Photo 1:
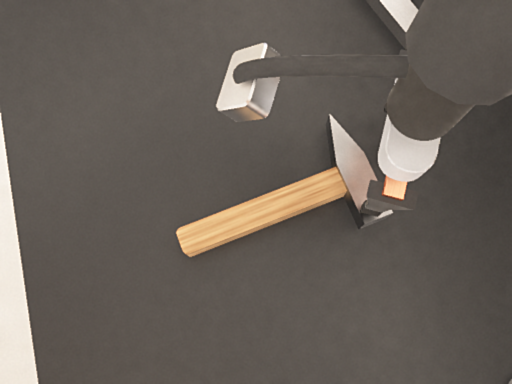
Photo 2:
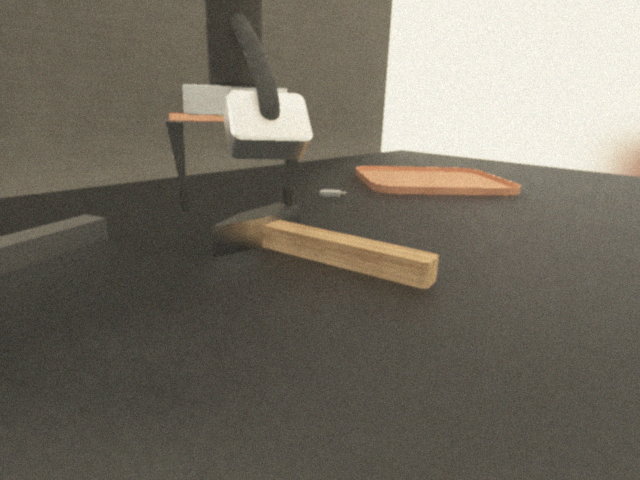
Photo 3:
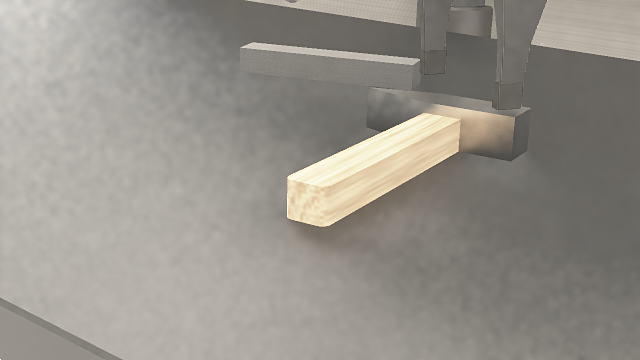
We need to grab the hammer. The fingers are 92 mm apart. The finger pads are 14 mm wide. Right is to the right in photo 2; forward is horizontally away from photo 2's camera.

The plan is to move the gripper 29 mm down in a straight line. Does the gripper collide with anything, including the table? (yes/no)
yes
